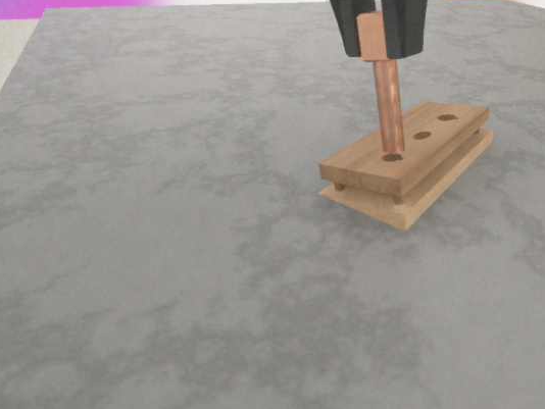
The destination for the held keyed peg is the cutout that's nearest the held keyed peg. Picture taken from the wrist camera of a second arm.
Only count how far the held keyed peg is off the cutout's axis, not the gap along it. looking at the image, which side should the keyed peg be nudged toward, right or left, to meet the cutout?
left

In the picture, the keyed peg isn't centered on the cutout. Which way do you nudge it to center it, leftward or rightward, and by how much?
Leftward, 1 mm
